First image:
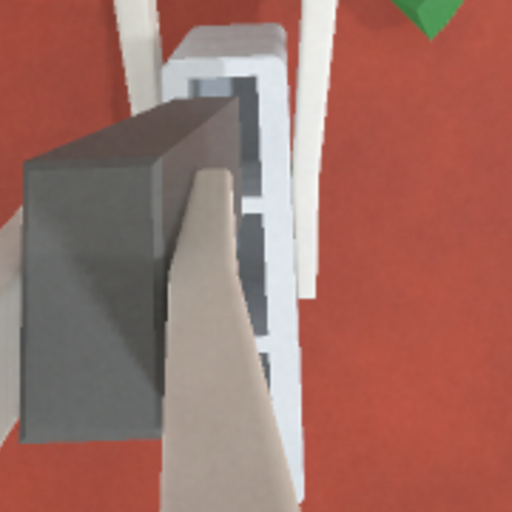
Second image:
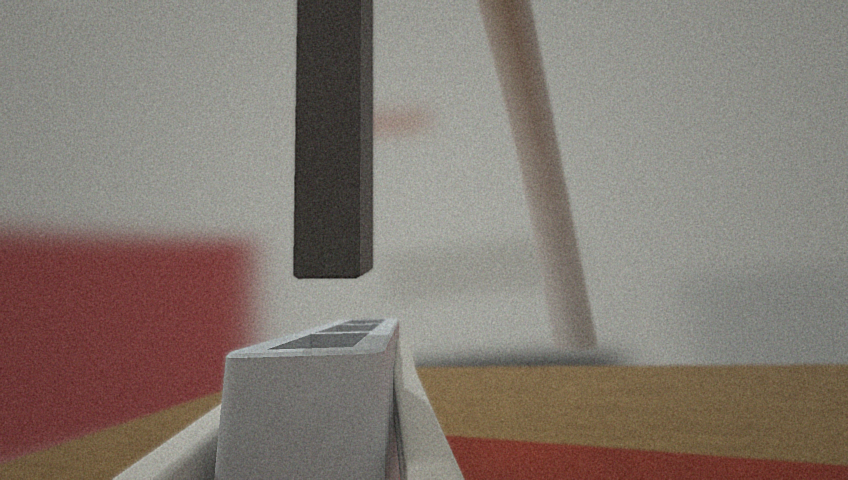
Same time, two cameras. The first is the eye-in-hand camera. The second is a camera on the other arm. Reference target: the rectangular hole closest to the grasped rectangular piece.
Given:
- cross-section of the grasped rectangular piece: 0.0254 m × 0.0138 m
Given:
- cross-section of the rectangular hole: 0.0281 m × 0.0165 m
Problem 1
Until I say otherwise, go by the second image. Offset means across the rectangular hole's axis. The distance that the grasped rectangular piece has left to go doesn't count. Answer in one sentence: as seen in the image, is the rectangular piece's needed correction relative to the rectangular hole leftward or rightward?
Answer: Its needed correction is leftward.
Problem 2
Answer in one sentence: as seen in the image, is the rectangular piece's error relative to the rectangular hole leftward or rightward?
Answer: Its error is rightward.
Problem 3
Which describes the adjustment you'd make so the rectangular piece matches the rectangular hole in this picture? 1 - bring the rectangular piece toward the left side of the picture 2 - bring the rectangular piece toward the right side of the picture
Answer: 1
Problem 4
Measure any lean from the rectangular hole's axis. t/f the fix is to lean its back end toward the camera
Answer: false
